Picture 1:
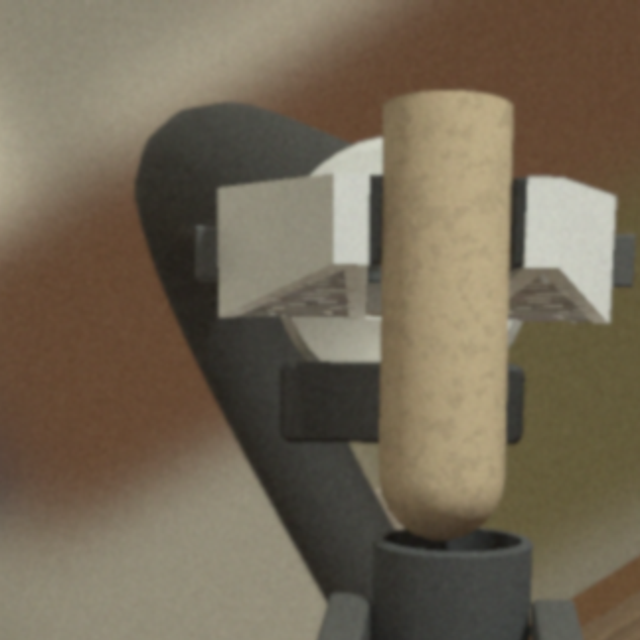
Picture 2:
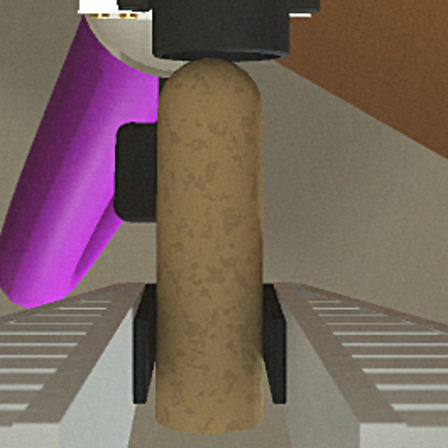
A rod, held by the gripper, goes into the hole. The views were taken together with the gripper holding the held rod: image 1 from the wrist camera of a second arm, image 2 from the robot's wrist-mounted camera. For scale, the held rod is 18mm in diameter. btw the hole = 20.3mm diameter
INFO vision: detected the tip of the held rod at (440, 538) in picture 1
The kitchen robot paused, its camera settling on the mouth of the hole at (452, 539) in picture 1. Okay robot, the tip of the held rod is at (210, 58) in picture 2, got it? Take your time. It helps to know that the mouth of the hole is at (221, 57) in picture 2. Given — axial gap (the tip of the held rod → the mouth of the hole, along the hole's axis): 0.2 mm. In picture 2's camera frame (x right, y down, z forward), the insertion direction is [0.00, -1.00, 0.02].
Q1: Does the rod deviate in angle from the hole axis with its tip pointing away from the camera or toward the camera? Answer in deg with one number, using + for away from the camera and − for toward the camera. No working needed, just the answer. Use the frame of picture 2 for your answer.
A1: 2
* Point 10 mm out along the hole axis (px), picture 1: (454, 470)
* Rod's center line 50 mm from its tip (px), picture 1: (446, 183)
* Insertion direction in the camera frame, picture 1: [-0.01, 0.99, 0.14]
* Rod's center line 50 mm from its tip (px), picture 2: (209, 355)
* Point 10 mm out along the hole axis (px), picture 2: (221, 115)
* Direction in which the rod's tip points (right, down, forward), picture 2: [0.00, -1.00, 0.06]
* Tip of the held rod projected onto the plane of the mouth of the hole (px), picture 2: (210, 57)
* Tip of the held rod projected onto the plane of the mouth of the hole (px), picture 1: (440, 540)
